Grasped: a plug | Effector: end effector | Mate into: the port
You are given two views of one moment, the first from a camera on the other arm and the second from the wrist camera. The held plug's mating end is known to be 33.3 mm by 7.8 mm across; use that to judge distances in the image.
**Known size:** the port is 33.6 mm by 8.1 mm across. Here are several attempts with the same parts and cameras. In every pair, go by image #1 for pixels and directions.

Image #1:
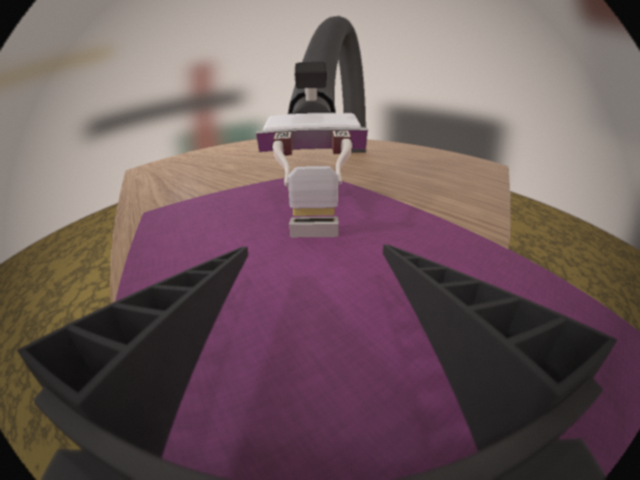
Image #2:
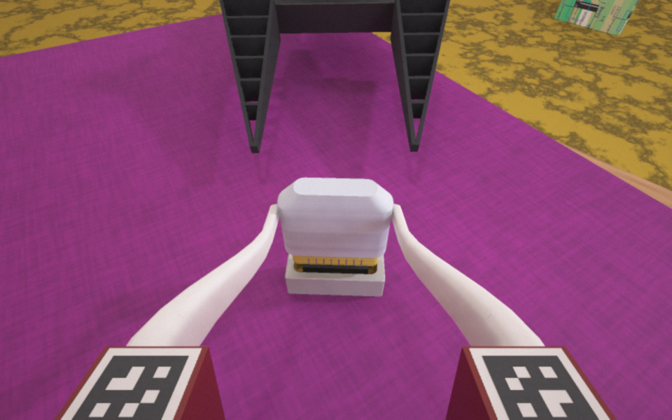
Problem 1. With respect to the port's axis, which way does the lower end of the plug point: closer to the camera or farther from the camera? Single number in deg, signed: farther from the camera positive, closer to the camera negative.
0.0
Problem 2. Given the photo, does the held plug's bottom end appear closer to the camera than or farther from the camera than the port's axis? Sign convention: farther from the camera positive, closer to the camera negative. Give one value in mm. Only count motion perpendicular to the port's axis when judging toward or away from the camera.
0.0
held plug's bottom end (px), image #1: [314, 213]

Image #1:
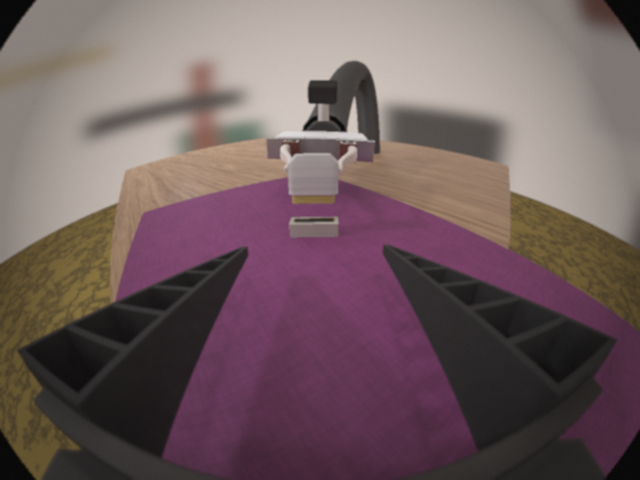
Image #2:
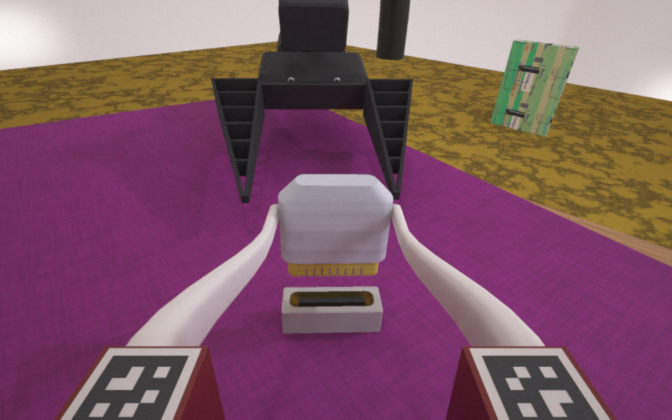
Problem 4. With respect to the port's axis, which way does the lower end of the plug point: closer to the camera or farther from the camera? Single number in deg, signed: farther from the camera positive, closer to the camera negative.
0.3
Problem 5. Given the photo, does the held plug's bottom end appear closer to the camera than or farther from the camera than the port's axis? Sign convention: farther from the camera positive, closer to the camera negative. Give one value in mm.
0.0
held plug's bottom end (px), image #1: [313, 202]

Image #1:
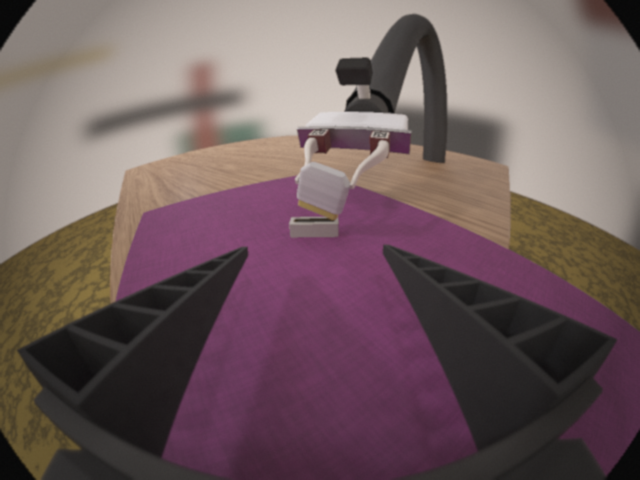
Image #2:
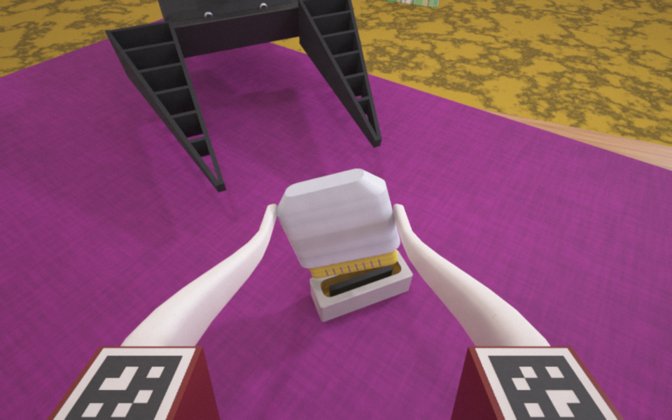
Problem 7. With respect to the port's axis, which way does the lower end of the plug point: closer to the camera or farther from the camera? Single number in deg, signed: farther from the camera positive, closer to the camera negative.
17.3
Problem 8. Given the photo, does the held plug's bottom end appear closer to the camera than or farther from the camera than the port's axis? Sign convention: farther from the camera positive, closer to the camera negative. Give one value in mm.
-1.0
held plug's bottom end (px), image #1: [317, 210]

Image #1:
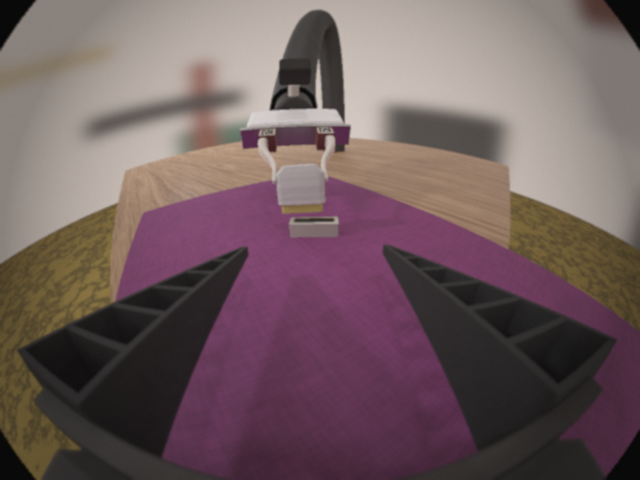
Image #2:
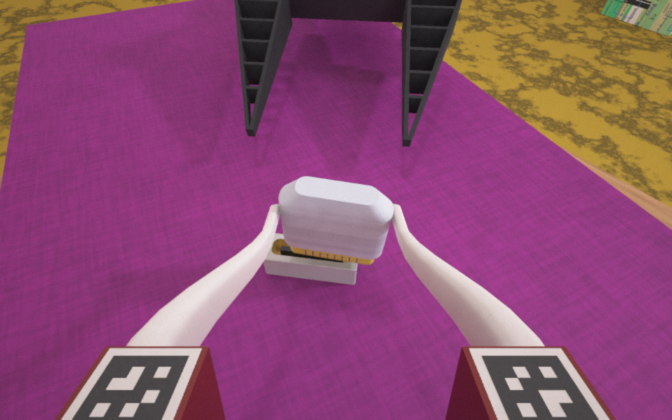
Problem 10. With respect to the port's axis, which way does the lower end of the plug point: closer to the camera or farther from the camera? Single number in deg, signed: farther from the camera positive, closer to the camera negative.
-4.1
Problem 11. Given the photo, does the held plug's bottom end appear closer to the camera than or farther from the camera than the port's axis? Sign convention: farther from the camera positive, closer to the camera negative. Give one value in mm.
3.8
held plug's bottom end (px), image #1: [302, 211]
